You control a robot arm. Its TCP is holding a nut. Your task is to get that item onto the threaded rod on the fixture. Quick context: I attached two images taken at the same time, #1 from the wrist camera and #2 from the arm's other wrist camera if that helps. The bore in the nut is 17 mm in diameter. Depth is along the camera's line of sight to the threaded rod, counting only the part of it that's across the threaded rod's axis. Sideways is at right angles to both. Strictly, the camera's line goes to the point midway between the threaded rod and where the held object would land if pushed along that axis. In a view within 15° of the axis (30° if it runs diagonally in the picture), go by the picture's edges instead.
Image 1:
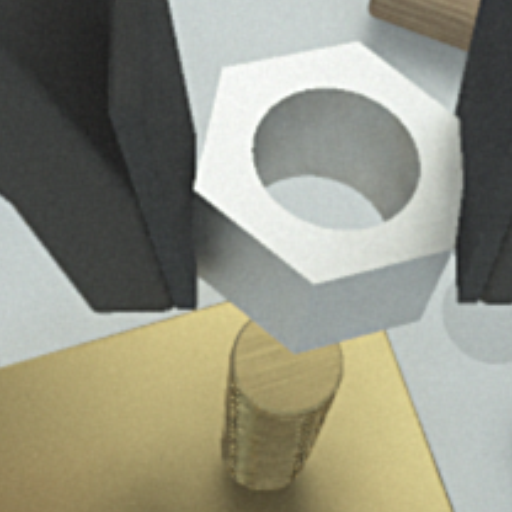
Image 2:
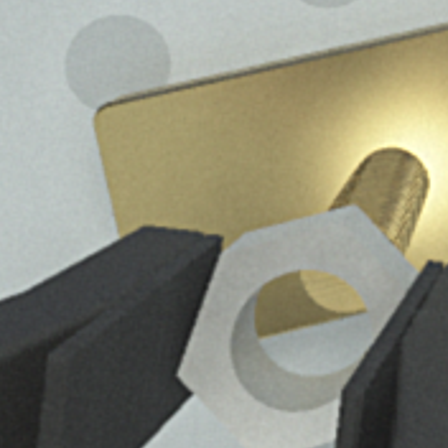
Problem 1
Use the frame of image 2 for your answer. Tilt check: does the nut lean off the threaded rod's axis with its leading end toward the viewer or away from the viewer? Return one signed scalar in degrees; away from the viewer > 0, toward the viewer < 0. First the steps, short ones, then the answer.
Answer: Leading end at (319, 311)
10 mm back along its center line: (306, 331)
If it were straight, that would be at (301, 343)
The difference has a component of 12.4 px toward the viewer
At about 7.98 px/mm, that's 12.4 / 7.98 = 1.6 mm
Its tail end leans asin(1.6 / 10) = 9° that way, so its leading end points away from the viewer
Answer: 9
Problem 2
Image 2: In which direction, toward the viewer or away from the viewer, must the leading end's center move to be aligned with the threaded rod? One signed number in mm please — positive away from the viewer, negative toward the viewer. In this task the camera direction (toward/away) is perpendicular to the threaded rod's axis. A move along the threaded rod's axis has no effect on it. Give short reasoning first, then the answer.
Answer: Image 2: leading end at (319, 311), threaded rod at (347, 267)
Image 1: leading end at (315, 240), threaded rod at (287, 359)
Let g be the gap along the axis, d the offset away from image 2's camera, and s the offset to the right in image 2
s ≈ -0.8 mm
In image 2 it looks 6.4 mm out along the axis: 0.39 g + 0.92 d + 0.01 s = 6.4
In image 1 it looks 13.3 mm out along the axis: 0.36 g - 0.93 d - 0.09 s = 13.3
Solving: g = 26.1 mm, d = -4.1 mm
Answer: 4.1
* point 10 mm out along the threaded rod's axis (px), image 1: (295, 331)
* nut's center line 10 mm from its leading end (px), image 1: (330, 181)
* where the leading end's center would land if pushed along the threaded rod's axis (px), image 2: (355, 242)
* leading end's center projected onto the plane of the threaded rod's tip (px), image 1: (292, 330)
